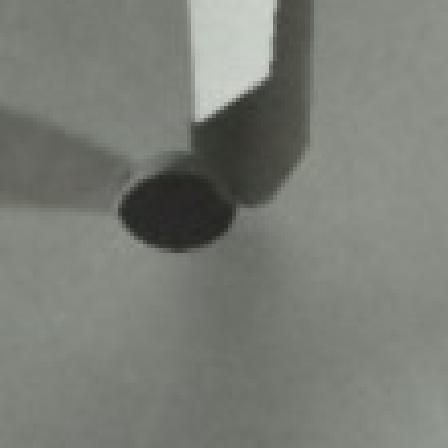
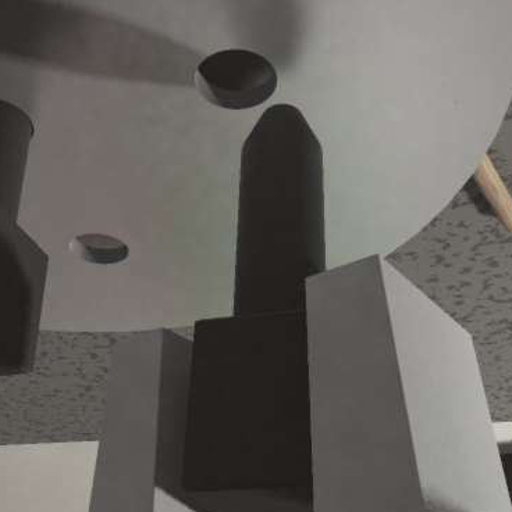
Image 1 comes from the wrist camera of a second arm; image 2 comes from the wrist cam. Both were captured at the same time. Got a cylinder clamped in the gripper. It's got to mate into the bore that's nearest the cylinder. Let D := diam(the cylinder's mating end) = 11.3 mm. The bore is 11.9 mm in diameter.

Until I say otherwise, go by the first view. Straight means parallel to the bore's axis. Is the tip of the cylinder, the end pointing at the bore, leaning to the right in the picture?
Yes

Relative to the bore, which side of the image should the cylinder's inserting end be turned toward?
Left

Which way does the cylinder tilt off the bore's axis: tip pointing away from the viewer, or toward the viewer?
Toward

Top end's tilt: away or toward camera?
away

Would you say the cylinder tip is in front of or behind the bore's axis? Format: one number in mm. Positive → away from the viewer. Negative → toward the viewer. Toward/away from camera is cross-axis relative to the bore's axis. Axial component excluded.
-1.1

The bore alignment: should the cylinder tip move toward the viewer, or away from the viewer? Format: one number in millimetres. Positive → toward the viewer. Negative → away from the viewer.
-1.1

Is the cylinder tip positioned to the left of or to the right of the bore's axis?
Right

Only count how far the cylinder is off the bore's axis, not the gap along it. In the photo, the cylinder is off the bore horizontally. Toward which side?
The right side
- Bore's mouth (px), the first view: (177, 201)
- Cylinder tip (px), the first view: (248, 182)
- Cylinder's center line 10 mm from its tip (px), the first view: (249, 114)
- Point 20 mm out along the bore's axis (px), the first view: (182, 80)
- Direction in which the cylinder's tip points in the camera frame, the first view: [0.05, 0.61, 0.79]
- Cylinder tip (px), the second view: (282, 119)
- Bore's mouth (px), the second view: (236, 80)
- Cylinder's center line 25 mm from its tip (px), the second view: (280, 261)
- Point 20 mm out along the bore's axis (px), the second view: (234, 195)
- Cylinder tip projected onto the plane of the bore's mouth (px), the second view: (281, 90)
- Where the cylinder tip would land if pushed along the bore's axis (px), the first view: (246, 215)

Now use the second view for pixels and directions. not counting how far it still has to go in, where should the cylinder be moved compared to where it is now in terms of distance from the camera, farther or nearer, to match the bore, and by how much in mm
nearer, 2.0 mm

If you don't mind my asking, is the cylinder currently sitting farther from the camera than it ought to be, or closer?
farther

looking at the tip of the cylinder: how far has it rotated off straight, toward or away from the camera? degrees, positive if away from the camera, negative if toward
+5°
